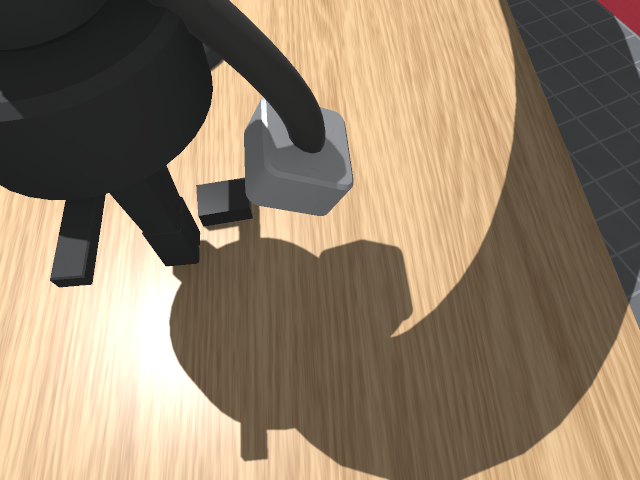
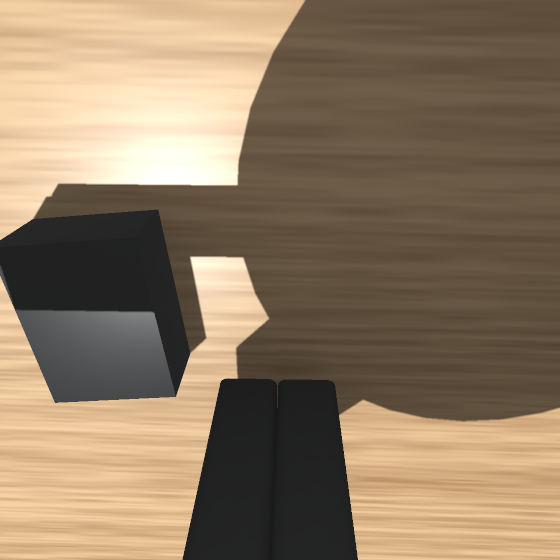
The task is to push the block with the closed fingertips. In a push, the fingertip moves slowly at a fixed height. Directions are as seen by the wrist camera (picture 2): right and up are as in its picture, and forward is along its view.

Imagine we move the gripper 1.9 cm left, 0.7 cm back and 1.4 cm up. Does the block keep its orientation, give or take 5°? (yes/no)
no

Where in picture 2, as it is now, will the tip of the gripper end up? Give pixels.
(159, 345)
